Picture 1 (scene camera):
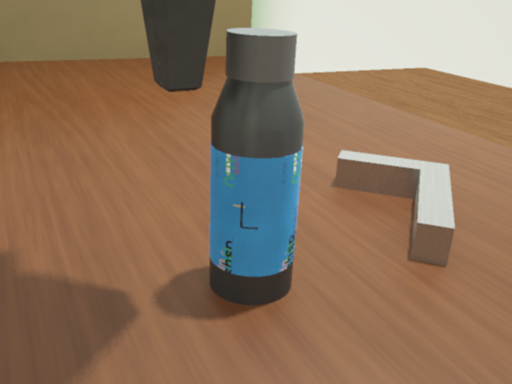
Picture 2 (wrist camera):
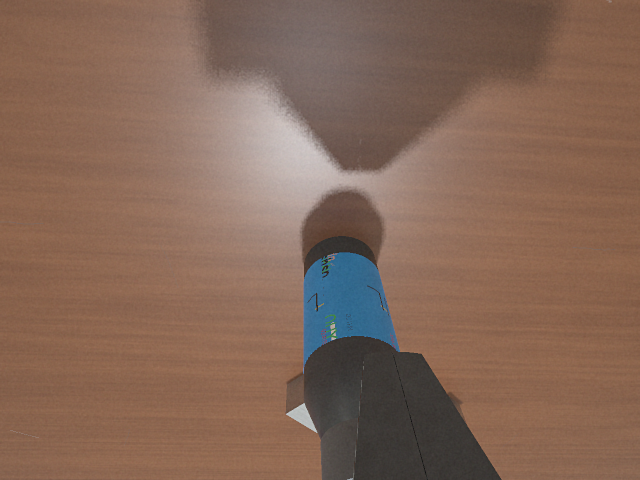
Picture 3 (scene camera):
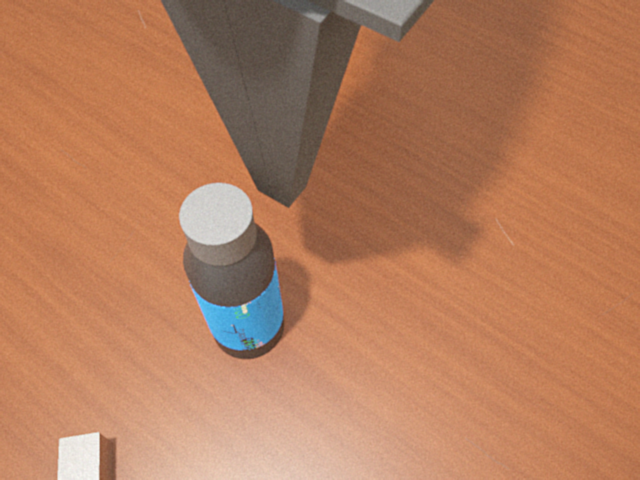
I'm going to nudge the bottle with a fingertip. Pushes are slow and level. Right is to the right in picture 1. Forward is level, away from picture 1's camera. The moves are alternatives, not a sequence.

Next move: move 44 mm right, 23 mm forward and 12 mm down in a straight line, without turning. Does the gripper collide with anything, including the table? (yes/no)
yes

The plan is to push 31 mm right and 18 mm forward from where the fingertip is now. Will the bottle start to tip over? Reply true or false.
true

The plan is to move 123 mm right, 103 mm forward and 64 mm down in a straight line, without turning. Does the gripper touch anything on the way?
Yes

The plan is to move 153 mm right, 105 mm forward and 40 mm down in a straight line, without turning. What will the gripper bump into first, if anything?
The bottle
